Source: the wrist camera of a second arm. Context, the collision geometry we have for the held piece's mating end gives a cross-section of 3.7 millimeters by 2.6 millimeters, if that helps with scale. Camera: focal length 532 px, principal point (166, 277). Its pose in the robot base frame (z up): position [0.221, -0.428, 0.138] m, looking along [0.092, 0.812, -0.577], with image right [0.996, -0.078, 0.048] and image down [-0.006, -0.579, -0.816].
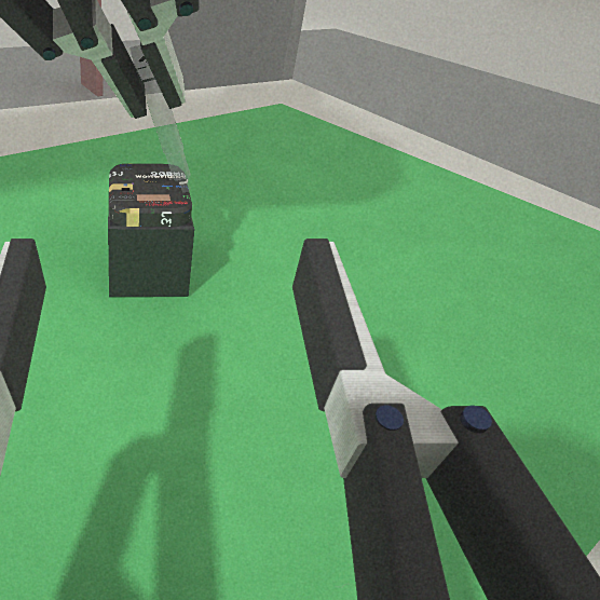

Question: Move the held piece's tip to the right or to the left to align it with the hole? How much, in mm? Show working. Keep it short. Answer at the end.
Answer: Leading end at (186, 190), hole at (125, 189)
Gap along the axis ≈ 0.9 mm
Pushed straight in, it lands at (186, 192)
Its miss has a component of 61.1 px to the right
Scale that way ≈ 2.07 px/mm
Offset = 61.1 / 2.07 = 29.5 mm
Answer: 29.5 mm left
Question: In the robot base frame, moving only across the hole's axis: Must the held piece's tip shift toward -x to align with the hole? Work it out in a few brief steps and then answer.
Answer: Move to the right ≈ -29.5 mm, along [1.00, -0.08, 0.00]
Move away from the viewer ≈ 0.3 mm, along [0.08, 1.00, 0.00]
x: -29.5 × 1.0 + 0.3 × 0.08 = -29.5 mm
Answer: yes
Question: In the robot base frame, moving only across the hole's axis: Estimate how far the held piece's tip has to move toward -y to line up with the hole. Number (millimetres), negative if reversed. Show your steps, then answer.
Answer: Move to the right ≈ -29.5 mm, along [1.00, -0.08, 0.00]
Move away from the viewer ≈ 0.3 mm, along [0.08, 1.00, 0.00]
y: -29.5 × -0.08 + 0.3 × 1.0 = 2.7 mm
Answer: -2.7
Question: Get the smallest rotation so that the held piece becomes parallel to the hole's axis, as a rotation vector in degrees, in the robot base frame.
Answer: [1, 20, 0]
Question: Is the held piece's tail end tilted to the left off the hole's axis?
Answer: yes
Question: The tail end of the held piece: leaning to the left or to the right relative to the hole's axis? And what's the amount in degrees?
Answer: 20° left
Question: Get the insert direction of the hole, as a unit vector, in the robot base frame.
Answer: [0.00, 0.00, -1.00]
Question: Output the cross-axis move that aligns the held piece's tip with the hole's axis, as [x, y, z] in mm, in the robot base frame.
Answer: [-29.4, 2.7, 0.0]
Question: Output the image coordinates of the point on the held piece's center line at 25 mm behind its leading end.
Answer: (171, 143)
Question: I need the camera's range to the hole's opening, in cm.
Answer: 26.1 cm
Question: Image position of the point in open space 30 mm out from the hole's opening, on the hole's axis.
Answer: (125, 128)
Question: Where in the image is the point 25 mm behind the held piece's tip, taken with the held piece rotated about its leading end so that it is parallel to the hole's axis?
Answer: (190, 141)
